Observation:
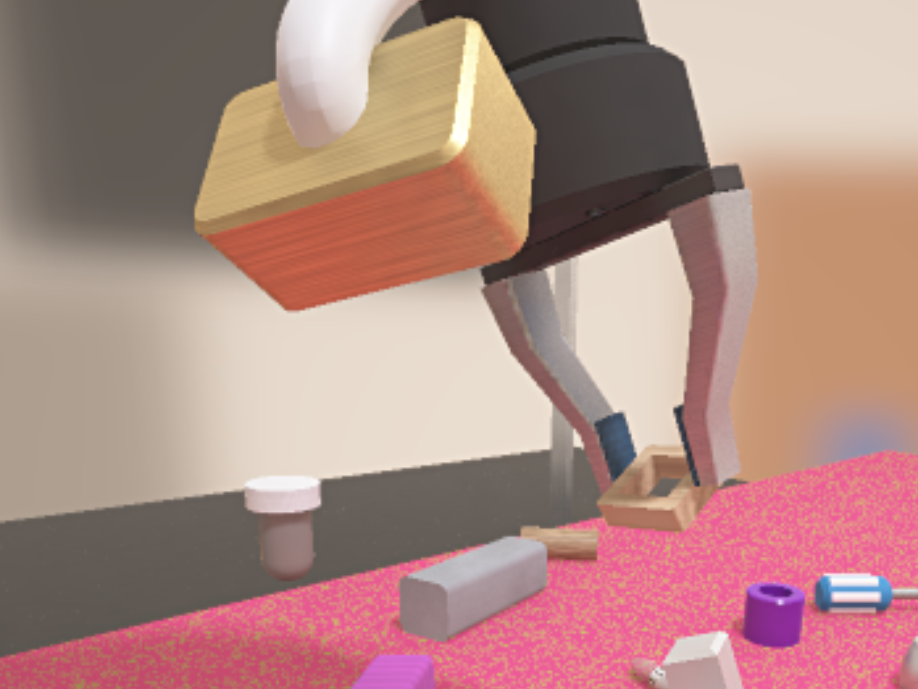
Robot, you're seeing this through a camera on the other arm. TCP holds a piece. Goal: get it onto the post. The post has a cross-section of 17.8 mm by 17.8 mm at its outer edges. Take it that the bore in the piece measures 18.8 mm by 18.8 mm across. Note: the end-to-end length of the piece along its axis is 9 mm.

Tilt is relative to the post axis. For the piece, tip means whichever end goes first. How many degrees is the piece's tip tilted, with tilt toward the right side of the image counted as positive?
8°
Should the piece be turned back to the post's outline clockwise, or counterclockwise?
counterclockwise
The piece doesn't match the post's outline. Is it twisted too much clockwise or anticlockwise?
clockwise
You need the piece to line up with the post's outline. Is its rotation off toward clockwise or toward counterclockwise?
It's off toward clockwise.
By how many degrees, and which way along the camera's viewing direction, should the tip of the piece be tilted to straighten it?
23° toward the camera
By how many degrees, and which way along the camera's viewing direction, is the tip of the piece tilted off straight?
23° away from the camera
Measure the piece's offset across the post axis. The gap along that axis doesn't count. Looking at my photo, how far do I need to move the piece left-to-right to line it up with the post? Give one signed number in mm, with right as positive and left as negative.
-5.0 mm
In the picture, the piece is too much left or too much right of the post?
Too much right
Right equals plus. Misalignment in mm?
5.0 mm
